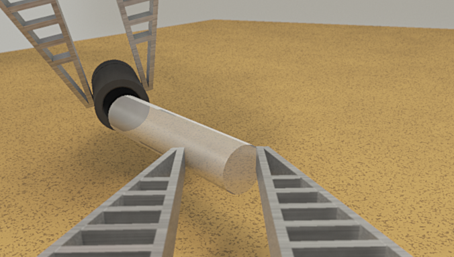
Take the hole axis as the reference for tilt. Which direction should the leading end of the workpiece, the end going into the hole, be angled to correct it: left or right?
right
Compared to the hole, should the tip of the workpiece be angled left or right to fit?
Right.
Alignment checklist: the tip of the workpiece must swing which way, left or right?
right
